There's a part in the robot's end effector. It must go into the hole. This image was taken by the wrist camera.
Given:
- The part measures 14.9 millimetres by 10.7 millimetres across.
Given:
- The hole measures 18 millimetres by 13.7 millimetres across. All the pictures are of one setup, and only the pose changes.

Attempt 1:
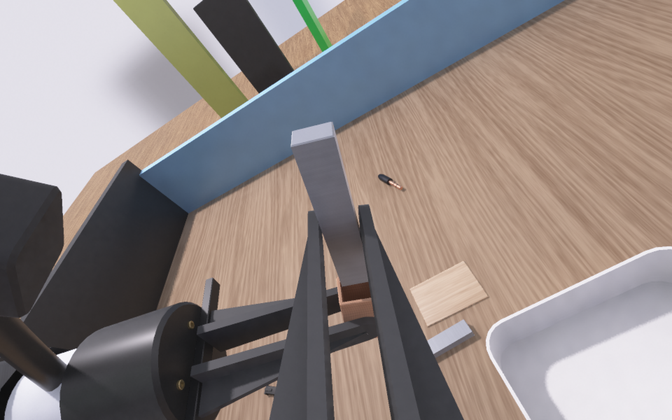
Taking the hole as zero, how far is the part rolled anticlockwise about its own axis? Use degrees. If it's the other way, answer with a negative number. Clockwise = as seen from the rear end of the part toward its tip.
-2
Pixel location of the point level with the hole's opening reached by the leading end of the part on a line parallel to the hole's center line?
(357, 283)
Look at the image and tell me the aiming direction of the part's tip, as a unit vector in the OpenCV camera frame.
[0.23, 0.72, 0.65]
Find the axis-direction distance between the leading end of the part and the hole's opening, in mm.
6.8 mm

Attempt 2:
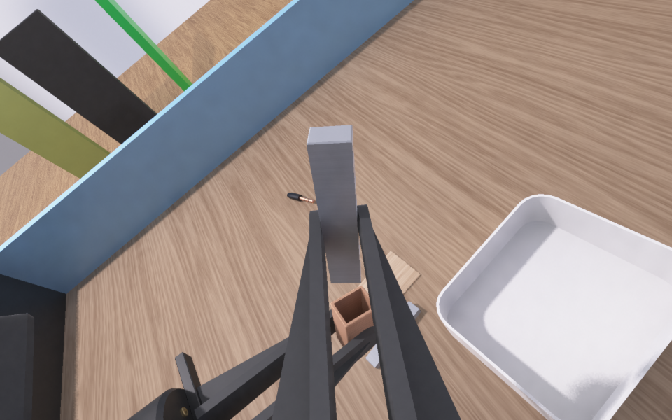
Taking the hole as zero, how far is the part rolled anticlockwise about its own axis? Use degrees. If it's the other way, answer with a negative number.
-33
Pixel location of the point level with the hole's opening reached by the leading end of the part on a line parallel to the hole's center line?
(348, 297)
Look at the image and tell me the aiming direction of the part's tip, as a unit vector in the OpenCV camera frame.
[0.09, 0.72, 0.69]
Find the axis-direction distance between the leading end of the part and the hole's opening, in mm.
22.5 mm
